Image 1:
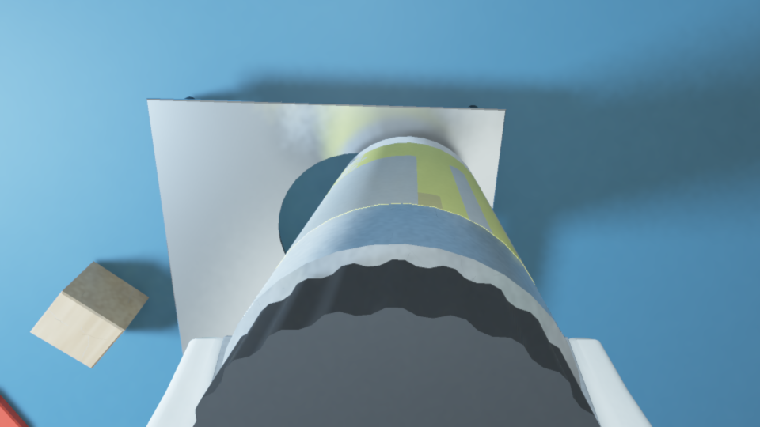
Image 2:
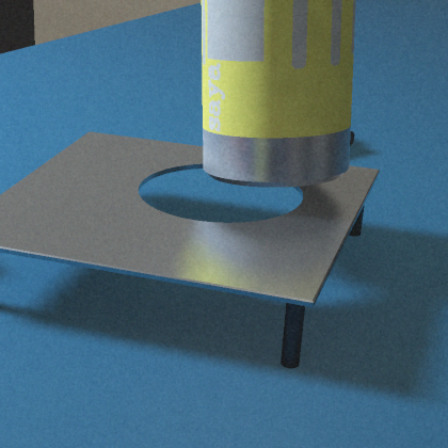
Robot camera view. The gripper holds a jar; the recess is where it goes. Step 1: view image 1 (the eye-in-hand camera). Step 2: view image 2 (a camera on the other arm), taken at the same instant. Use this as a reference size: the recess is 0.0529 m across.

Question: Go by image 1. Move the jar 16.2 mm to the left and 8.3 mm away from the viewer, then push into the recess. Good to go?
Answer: No. Swing the jar's tail end 5° to the right and 7° away from the viewer, pivoting on its leading end. Then make that move, and slide it straight in.

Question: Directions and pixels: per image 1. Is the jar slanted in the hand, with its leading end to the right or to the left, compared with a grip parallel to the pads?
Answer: right
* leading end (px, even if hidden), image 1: [406, 208]
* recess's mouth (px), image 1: [358, 229]
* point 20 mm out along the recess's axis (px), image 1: [357, 257]
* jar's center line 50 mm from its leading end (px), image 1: [403, 268]
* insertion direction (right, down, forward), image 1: [-0.03, -0.38, 0.92]
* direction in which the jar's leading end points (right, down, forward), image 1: [0.06, -0.27, 0.96]
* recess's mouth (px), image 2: [220, 191]
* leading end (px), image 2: [275, 172]
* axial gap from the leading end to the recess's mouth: 5.0 mm
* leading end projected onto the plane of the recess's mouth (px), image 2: [274, 187]
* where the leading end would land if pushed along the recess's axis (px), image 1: [405, 203]
